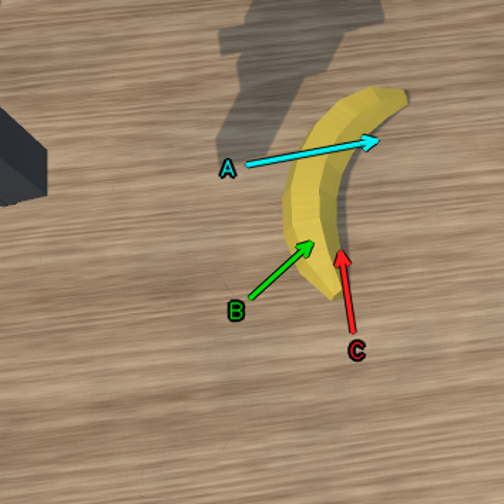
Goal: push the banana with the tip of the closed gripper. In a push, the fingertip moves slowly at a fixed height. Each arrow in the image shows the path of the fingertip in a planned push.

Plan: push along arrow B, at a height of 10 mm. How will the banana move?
It slides, and turns counterclockwise by about 15° (seen from above).
